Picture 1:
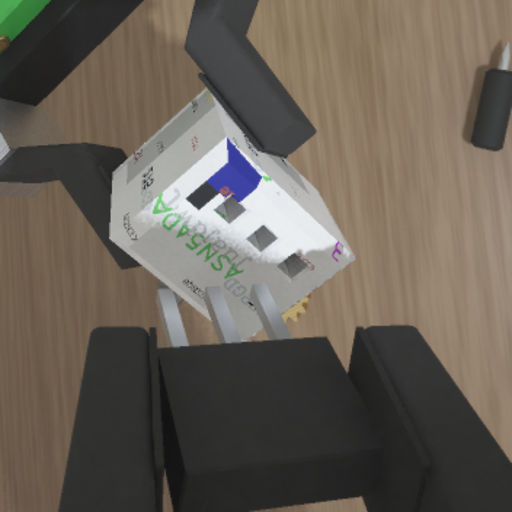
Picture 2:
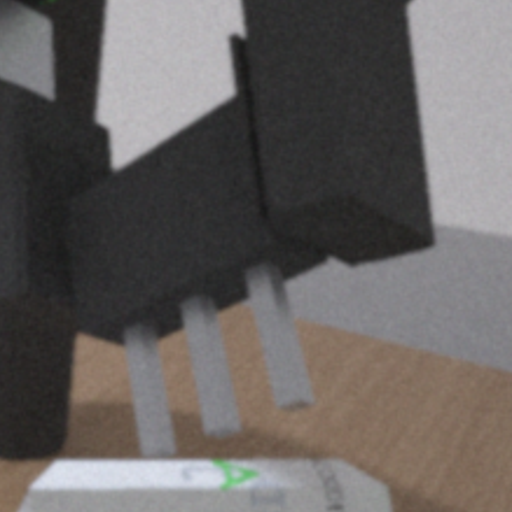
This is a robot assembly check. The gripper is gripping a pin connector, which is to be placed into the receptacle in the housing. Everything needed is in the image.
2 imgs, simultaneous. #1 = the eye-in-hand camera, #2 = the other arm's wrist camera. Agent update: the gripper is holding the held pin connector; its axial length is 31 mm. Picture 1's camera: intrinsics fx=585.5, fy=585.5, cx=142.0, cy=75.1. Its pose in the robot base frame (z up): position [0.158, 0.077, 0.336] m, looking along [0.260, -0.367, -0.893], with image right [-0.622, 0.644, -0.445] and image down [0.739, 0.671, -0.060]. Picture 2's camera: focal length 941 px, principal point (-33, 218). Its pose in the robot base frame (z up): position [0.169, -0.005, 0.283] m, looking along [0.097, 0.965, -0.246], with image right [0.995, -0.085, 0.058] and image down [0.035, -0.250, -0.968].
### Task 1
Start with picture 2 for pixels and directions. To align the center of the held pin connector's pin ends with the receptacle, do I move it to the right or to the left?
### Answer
left
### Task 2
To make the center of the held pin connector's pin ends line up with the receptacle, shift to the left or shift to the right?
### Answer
left
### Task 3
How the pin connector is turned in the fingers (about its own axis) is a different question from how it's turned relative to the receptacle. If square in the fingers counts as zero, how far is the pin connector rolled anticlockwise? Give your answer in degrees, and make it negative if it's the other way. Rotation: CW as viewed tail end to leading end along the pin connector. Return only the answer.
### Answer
-5
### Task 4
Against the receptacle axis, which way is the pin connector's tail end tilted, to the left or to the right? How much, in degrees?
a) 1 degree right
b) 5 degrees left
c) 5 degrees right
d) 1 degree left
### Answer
b
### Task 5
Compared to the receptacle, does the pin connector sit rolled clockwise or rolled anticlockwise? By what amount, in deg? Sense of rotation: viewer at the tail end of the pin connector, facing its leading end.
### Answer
anticlockwise, 39 degrees
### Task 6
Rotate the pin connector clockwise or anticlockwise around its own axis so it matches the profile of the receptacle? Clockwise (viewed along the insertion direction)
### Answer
clockwise
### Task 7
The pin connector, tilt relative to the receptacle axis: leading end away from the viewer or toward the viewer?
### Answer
toward
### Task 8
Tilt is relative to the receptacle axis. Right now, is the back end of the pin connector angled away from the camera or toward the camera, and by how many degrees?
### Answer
Away from the camera, 9 degrees
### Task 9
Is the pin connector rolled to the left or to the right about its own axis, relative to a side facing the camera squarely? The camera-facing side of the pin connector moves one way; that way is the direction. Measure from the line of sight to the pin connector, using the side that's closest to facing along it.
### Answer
left
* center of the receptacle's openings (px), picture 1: (262, 240)
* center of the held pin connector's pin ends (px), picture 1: (211, 292)
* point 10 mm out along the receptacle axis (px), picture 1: (276, 280)
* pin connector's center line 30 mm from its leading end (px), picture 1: (282, 481)
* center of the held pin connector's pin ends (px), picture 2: (223, 432)
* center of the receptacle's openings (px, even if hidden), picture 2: (106, 482)
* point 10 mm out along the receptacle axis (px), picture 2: (100, 376)
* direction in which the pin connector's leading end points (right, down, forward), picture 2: [0.05, 0.85, -0.52]
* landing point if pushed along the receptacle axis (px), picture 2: (228, 479)
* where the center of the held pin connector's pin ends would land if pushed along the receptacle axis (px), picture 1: (208, 274)
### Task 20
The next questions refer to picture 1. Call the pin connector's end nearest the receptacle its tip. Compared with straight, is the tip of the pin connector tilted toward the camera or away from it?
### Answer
The tip is tilted 7° toward the camera.
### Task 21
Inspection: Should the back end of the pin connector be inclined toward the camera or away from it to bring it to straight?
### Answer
The back end should be inclined 7° toward the camera.
